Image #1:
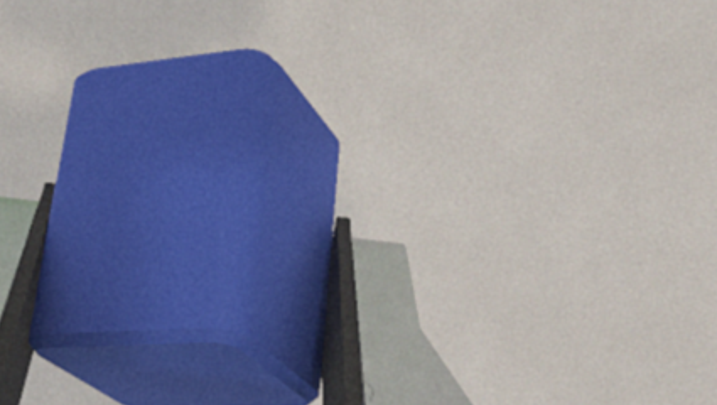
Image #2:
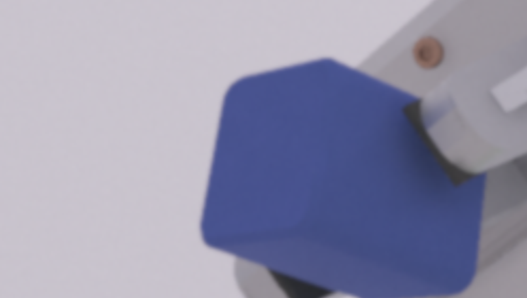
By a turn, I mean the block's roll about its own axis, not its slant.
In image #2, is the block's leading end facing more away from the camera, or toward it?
Toward
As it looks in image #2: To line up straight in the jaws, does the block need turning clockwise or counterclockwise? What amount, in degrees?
28° counterclockwise
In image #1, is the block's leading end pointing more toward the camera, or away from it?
Away
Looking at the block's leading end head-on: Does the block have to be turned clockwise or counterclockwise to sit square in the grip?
Counterclockwise
